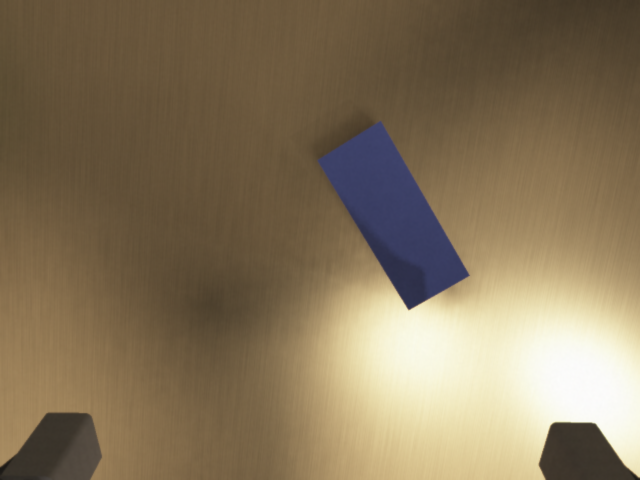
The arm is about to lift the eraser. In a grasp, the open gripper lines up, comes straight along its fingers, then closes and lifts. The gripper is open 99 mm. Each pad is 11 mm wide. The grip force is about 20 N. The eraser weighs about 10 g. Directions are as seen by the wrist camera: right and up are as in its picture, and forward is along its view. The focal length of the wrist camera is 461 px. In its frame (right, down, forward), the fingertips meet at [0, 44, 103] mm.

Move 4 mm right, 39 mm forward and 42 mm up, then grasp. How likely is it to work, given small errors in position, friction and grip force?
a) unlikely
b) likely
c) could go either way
b

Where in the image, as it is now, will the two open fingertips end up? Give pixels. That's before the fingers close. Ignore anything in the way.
[171, 244] and [493, 249]

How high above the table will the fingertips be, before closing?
6 mm
